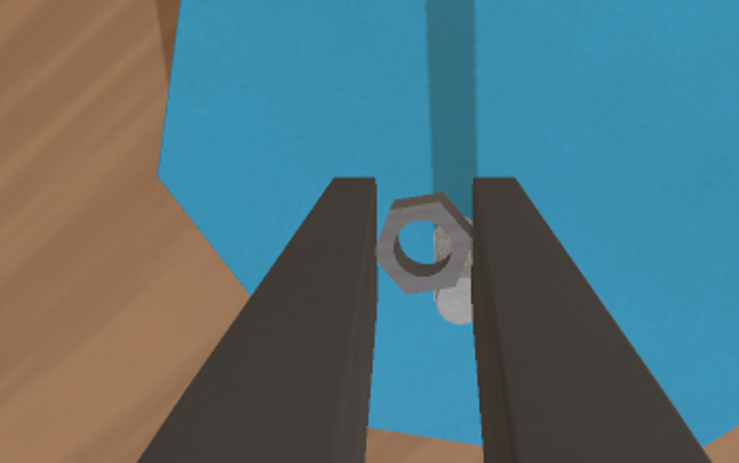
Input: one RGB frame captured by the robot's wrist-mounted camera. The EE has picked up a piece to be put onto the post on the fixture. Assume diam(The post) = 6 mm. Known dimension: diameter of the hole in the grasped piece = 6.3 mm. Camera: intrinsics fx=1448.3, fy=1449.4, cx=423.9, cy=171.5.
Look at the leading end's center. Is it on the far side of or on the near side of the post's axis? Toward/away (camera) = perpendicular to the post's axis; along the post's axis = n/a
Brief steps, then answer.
Leading end at (426, 236), post at (460, 301)
Gap along the axis ≈ 1.7 mm
Pushed straight on, it lands at (426, 232)
Its miss has a component of 70.3 px to the near side
Scale that way ≈ 8.33 px/mm
Offset = 70.3 / 8.33 = 8.4 mm
So: near side
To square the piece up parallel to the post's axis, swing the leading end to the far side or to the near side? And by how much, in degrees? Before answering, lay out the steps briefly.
If it were straight, the piece would be seen about 18° from end-on
It's seen about 15° from end-on
Its tail end leans 18 - 15 = 3° to the near side, so its leading end points to the far side
So: 3° to the near side
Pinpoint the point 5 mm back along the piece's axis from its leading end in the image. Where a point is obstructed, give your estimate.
(422, 248)
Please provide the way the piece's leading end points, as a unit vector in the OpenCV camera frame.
[0.09, -0.21, 0.97]
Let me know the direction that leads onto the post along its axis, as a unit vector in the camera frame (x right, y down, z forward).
[0.00, -0.27, 0.96]
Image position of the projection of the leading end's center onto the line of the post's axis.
(461, 306)
